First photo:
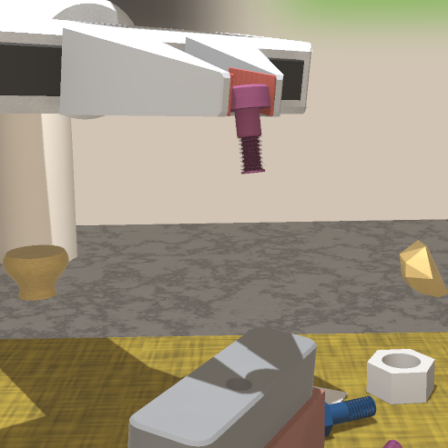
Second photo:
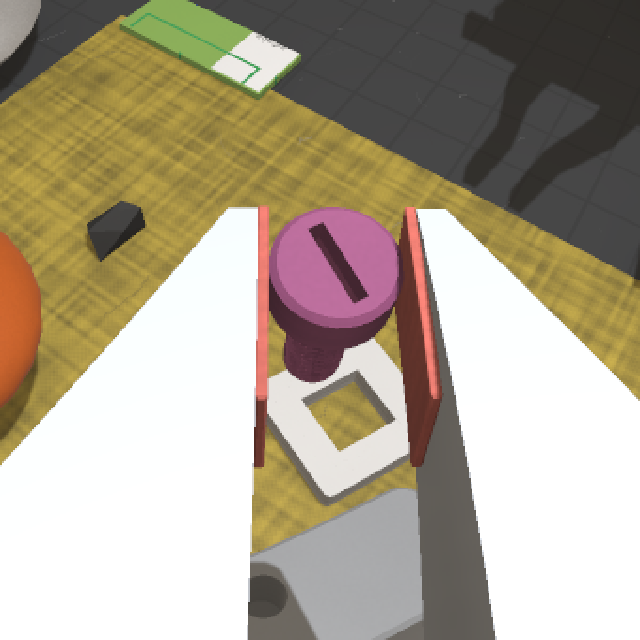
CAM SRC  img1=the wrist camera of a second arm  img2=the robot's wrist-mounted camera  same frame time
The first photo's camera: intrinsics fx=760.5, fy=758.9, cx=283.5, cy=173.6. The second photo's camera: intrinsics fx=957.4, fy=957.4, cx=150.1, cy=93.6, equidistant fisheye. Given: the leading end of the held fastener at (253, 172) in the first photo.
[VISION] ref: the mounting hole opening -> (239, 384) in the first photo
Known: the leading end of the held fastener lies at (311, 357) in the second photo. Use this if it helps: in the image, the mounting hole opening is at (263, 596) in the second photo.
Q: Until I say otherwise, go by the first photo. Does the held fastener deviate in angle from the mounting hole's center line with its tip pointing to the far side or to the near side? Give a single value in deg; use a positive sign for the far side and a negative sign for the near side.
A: -10
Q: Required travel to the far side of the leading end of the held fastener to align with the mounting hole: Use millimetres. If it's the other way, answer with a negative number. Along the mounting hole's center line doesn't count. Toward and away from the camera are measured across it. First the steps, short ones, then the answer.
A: The first photo: tip at (253, 172), mounting hole at (239, 384)
The second photo: tip at (311, 357), mounting hole at (263, 596)
Let g be the gap along the axis, d the offset away from the first photo's camera, and s the offset to the right in the first photo
s ≈ -0.8 mm
In the first photo it looks 64.1 mm out along the axis: 0.9 g + 0.44 d = 64.1
In the second photo it looks 32.4 mm out along the axis: 0.38 g - 0.77 d + 0.51 s = 32.4
Solving: g = 74.2 mm, d = -6.0 mm
Answer: 6.0
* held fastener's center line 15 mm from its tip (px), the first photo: (248, 125)
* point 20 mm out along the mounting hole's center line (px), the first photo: (243, 328)
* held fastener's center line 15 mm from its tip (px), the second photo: (325, 309)
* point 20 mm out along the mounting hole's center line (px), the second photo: (267, 554)
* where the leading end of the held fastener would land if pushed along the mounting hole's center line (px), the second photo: (284, 578)
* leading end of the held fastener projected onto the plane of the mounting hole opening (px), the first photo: (235, 391)
